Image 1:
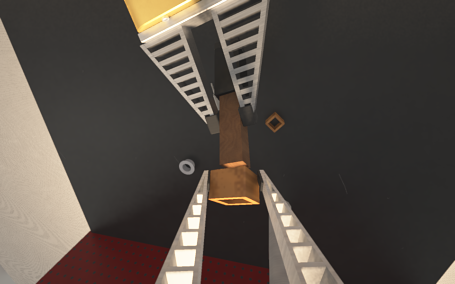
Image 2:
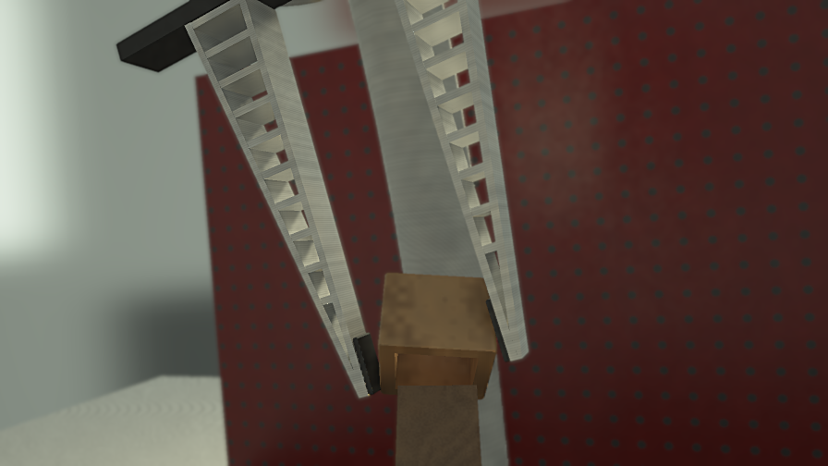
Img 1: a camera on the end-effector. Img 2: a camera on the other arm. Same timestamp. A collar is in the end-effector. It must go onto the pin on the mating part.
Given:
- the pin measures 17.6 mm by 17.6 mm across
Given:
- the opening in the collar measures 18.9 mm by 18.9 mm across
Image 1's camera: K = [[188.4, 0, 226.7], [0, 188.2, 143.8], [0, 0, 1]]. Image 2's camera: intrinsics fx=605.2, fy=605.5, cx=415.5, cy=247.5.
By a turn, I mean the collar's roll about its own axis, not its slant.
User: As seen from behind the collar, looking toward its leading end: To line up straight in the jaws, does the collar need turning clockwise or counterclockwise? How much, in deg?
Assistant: Clockwise, 29.1°
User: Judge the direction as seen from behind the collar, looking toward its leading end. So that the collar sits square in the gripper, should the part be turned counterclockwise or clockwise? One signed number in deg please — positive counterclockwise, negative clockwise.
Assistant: -29.1
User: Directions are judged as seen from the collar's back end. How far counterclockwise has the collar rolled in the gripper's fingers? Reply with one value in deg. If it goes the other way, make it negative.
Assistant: +29.1
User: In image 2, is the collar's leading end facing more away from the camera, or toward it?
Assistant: Toward
